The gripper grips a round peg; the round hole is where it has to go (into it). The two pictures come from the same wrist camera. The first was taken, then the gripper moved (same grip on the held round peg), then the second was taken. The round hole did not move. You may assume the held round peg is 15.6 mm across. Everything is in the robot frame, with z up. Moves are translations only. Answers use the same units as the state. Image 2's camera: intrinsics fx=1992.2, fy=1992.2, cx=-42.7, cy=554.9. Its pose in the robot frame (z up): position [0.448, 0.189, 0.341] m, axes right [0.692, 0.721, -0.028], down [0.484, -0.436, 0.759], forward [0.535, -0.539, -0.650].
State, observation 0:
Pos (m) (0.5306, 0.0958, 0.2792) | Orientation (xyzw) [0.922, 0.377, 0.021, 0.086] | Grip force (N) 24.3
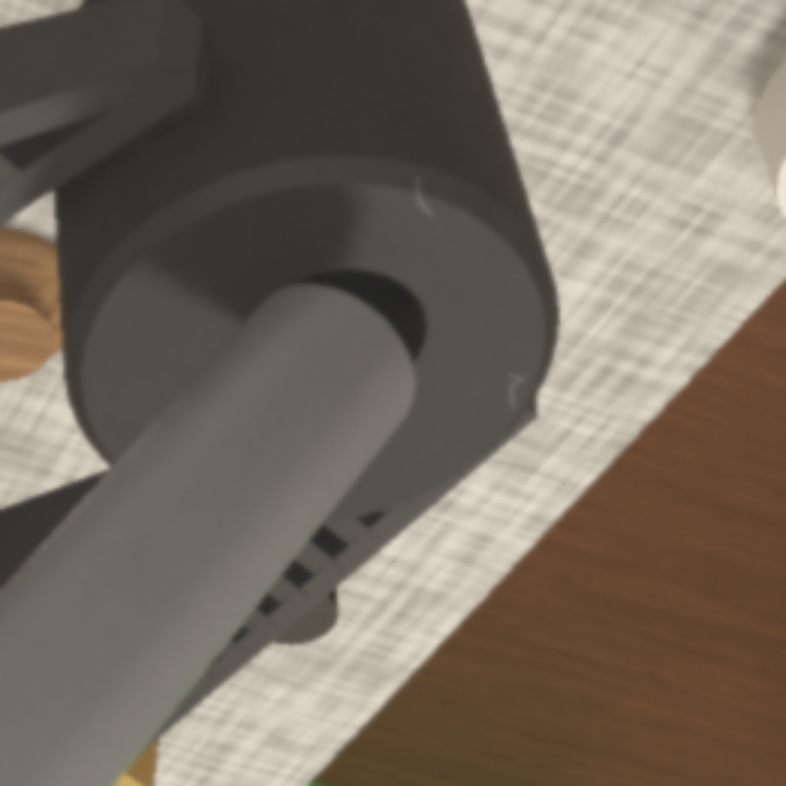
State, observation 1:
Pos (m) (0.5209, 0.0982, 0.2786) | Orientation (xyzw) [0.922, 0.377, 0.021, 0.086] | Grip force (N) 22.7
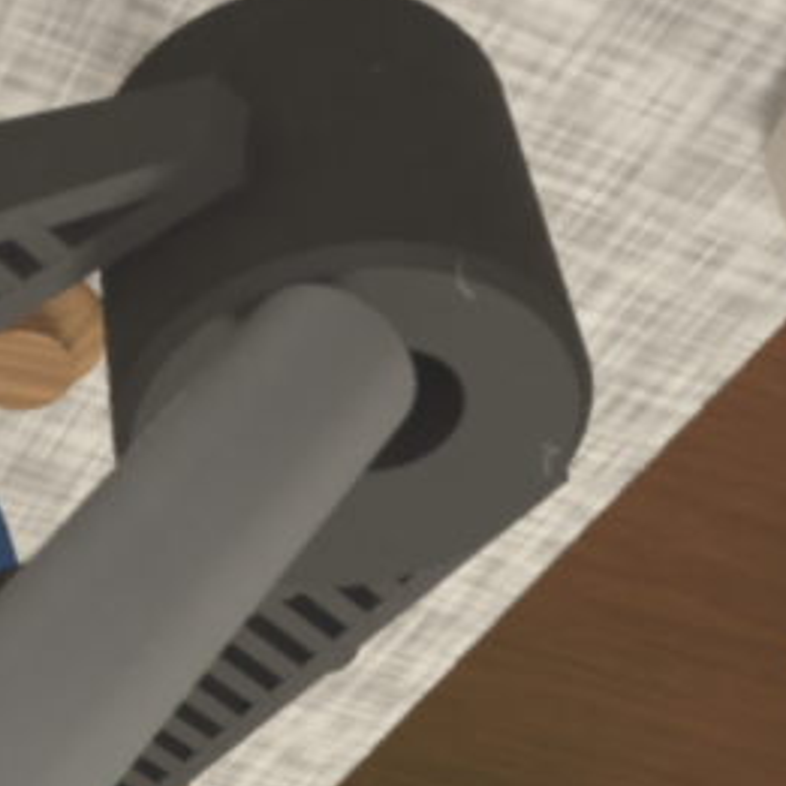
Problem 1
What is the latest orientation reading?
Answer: [0.922, 0.377, 0.021, 0.086]

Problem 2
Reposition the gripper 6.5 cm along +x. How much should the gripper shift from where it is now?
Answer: (0.0650, 0.0000, 0.0000)
